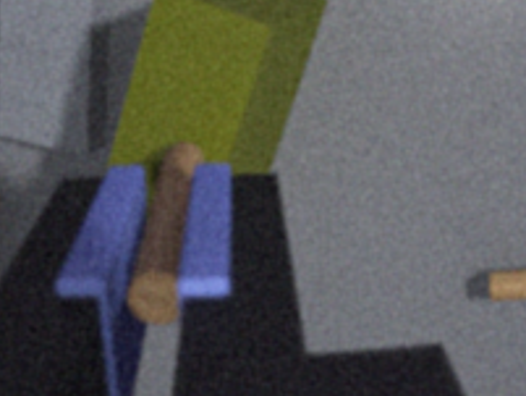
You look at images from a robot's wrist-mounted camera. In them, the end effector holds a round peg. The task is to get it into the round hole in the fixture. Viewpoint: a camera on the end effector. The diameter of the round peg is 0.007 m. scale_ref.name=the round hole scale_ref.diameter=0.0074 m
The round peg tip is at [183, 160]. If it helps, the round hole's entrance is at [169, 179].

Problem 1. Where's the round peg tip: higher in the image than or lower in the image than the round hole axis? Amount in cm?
Higher, 0.47 cm

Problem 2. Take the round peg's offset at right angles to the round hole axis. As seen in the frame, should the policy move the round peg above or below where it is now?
Below

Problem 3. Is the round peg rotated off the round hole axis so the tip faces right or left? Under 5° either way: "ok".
Left

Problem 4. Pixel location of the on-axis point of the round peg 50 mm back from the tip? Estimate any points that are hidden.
[158, 296]

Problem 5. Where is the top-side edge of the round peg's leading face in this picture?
[183, 143]

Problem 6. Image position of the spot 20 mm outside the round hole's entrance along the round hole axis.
[118, 218]

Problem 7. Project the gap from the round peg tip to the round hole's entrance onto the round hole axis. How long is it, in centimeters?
0.21 cm

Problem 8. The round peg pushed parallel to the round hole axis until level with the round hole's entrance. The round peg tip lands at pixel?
[188, 156]

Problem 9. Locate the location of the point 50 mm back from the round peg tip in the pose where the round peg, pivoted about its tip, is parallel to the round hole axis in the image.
[24, 278]

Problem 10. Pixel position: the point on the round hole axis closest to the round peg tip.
[164, 183]
